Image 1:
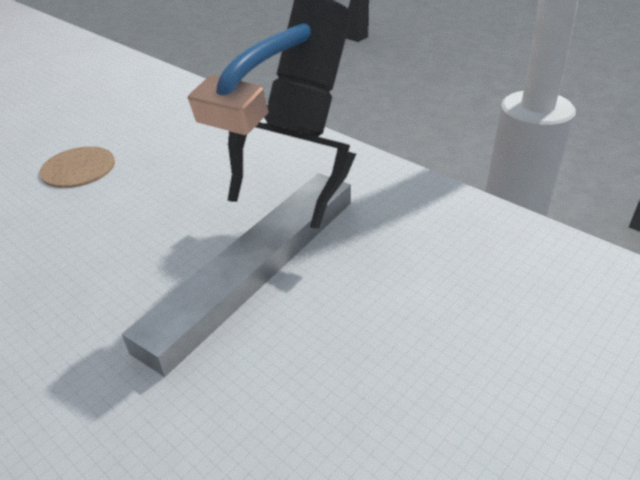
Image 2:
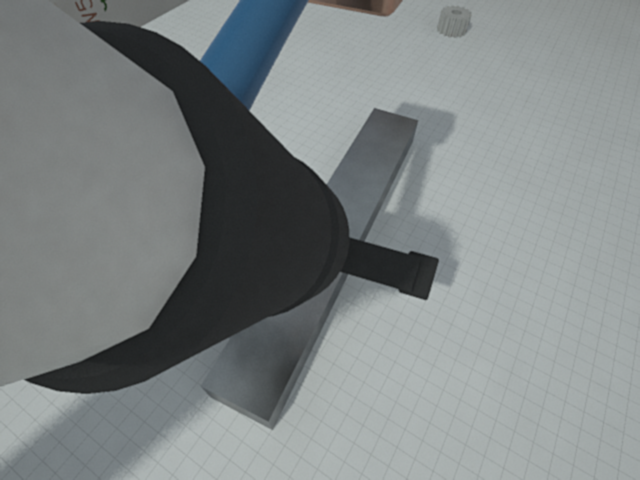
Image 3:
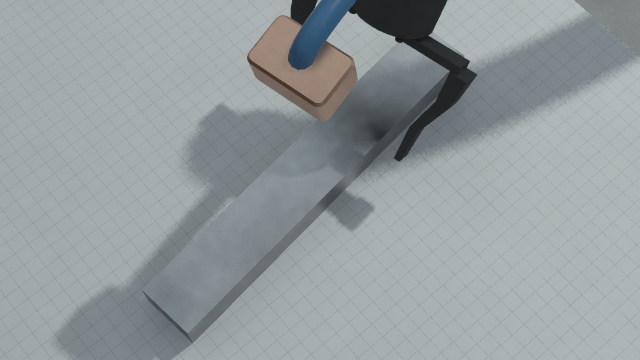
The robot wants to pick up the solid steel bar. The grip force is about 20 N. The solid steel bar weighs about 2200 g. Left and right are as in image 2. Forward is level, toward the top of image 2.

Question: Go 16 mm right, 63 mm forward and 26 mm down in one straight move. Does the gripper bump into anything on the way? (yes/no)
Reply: no
